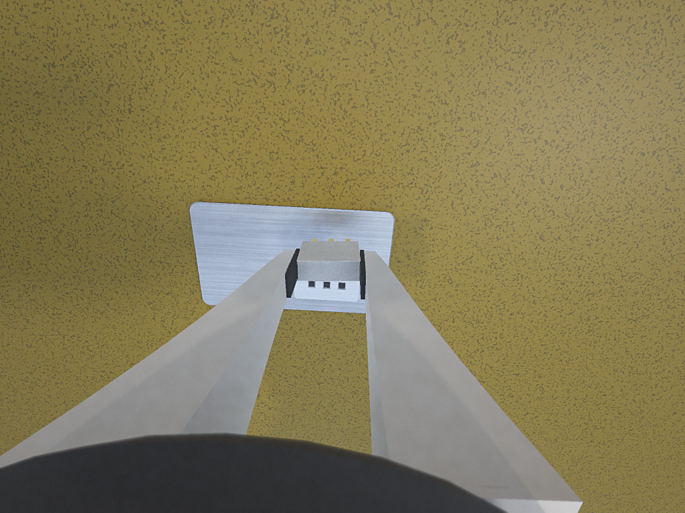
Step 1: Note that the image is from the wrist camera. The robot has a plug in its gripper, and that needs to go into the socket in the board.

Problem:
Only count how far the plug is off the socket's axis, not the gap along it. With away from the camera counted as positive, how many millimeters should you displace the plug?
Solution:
25.1 mm
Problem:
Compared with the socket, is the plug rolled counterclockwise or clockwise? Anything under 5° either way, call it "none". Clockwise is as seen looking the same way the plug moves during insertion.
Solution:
none
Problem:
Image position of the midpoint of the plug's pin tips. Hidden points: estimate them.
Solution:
[331, 241]
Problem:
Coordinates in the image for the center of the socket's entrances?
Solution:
[326, 285]
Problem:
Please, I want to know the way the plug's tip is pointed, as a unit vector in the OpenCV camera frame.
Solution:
[0.00, -0.40, 0.92]
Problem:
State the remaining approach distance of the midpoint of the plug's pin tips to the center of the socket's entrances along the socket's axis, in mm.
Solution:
0.4 mm
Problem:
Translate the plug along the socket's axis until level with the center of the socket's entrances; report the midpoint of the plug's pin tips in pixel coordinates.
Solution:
[331, 240]
